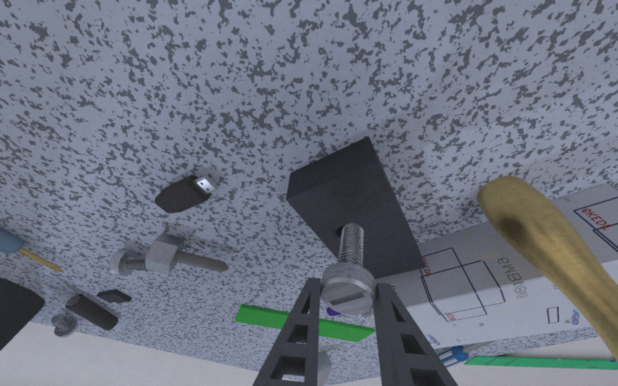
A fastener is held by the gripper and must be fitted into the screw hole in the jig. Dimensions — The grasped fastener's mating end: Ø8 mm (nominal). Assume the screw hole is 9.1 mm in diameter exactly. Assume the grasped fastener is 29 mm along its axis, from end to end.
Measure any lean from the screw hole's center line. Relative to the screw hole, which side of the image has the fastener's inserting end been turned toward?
Right
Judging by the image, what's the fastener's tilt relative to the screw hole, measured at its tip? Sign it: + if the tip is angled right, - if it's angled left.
9°
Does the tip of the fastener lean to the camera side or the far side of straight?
It leans to the far side, by 12°.
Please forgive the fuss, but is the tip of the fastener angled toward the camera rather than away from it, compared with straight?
No
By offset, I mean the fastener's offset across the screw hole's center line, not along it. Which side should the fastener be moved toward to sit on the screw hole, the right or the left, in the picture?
left
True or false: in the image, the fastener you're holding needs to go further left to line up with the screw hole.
True
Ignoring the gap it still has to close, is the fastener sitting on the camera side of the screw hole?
Yes
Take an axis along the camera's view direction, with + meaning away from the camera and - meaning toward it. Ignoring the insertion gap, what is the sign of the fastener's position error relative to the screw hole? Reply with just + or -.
-
